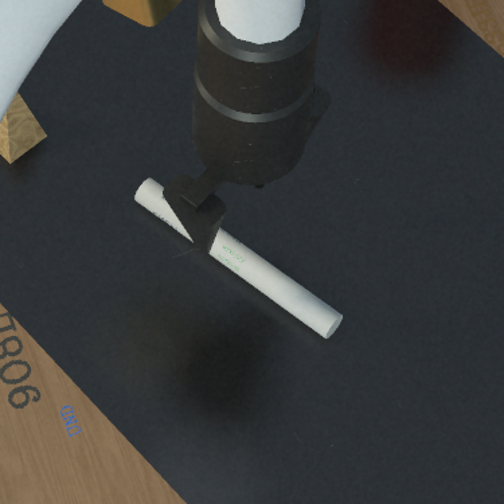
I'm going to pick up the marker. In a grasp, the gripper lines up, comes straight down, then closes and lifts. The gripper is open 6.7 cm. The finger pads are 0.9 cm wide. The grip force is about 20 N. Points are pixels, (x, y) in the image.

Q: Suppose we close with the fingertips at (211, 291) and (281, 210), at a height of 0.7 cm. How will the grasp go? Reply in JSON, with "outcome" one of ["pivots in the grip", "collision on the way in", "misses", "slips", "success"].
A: {"outcome": "success"}
